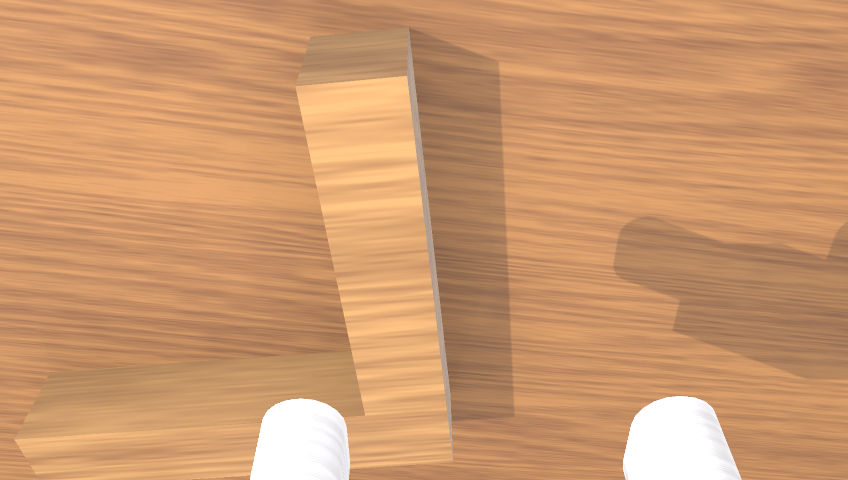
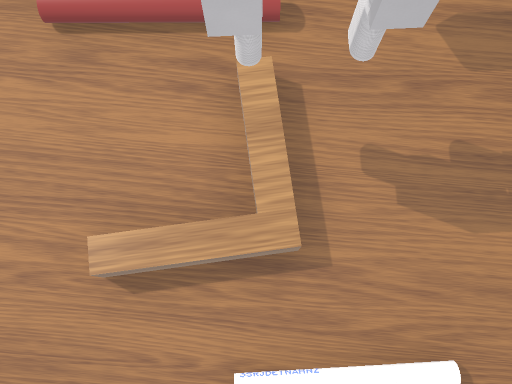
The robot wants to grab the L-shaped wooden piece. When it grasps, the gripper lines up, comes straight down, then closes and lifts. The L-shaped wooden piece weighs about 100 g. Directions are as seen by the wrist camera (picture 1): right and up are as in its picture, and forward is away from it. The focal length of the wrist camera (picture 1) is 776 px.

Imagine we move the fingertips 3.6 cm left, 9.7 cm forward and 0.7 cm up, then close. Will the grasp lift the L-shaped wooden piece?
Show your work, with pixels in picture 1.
Open fingertips: [257, 333] and [415, 332]
Their height above the table: 1.9 cm
Way in: a finger hits the L-shaped wooden piece at [432, 380].
Answer: No.

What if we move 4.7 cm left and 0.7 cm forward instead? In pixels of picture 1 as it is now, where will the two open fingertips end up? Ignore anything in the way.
[81, 433] and [345, 431]

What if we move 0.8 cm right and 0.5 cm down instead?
[398, 472] and [676, 471]

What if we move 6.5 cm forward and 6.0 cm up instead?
[374, 135] and [558, 133]

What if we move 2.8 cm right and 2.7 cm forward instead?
[503, 408] and [734, 406]
